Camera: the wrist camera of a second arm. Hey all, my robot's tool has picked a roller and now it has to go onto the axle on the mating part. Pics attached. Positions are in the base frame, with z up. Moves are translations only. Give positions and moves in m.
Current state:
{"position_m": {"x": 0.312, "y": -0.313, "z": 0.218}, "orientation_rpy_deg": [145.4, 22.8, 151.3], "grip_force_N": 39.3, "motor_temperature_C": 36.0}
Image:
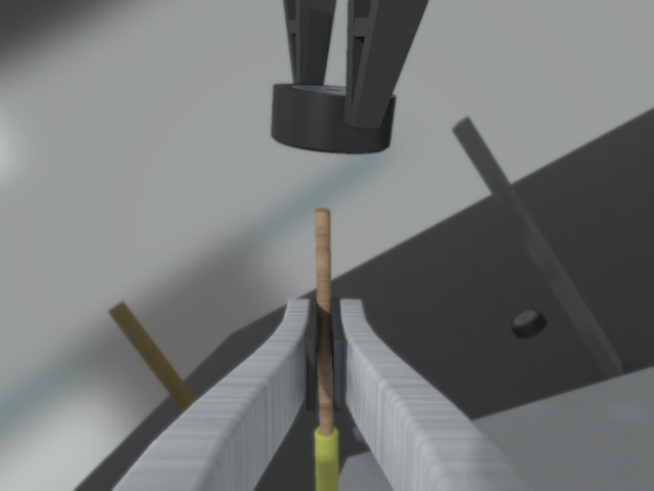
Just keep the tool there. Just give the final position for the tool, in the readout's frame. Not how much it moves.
{"x": 0.312, "y": -0.313, "z": 0.218}
